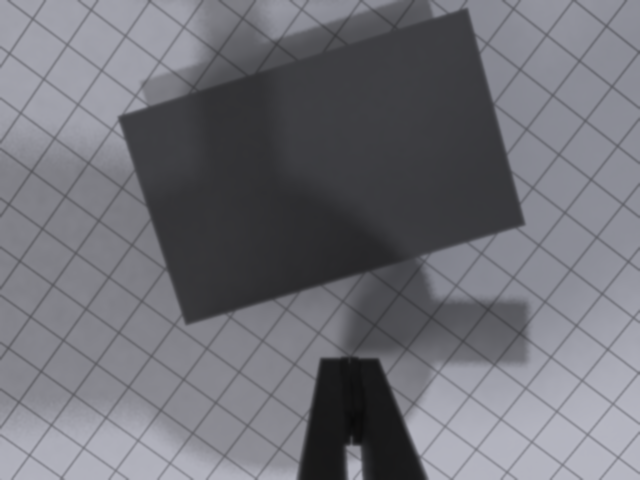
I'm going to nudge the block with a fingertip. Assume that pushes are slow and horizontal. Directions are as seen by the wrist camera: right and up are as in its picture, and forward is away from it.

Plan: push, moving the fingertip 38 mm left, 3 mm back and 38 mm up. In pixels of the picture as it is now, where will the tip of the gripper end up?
(191, 217)

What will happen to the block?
It slides, and turns clockwise by about 30° (seen from above).
